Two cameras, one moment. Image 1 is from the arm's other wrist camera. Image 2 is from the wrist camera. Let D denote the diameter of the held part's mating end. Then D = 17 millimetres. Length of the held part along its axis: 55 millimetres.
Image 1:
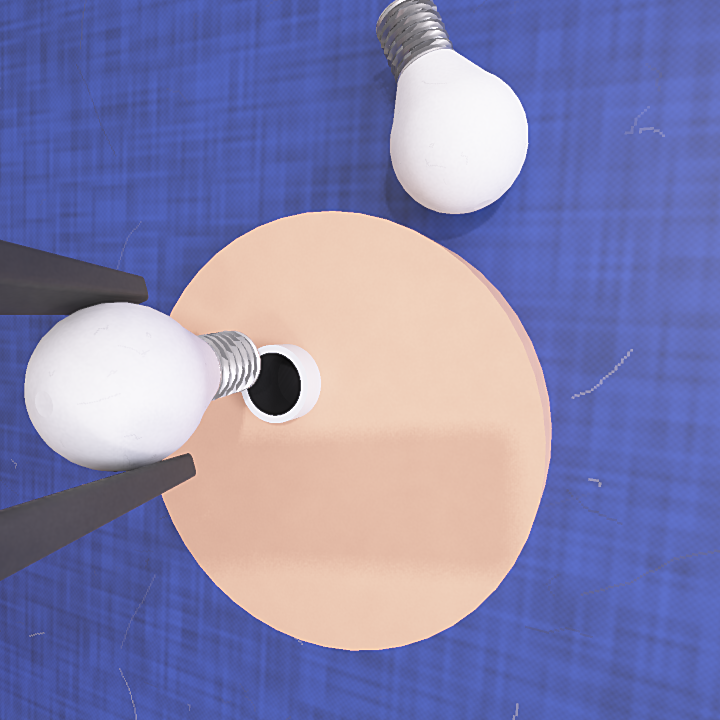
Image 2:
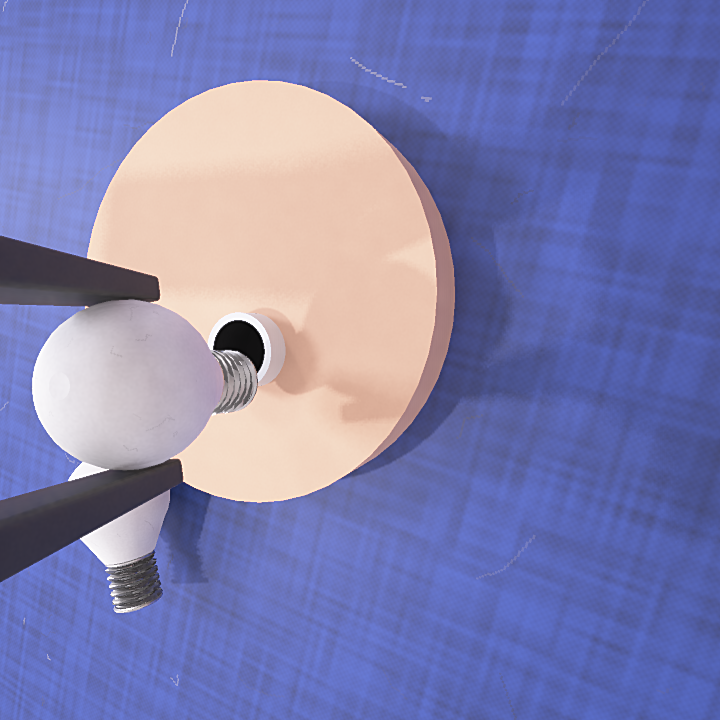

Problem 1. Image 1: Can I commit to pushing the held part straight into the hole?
No. Tilt the held part's tail end 5 degrees up in the image and 3 degrees closer to the camera, pivoting on its leading end. Shift the held part 8 mm down in the image and 5 mm closer to the camera. Then push it straight in.

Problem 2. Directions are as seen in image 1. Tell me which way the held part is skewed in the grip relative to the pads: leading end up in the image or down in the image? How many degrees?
Up, 4 degrees
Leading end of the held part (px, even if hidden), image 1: [236, 360]
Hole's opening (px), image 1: [273, 384]
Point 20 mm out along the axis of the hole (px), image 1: [229, 391]
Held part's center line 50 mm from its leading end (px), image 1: [69, 398]
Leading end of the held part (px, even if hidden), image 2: [232, 381]
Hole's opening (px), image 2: [238, 350]
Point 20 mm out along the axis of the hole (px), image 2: [191, 354]
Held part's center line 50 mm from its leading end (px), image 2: [82, 385]
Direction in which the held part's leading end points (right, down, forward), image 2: [0.34, 0.02, 0.94]
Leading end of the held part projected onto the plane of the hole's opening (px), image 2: [251, 378]
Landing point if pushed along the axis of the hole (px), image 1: [255, 358]
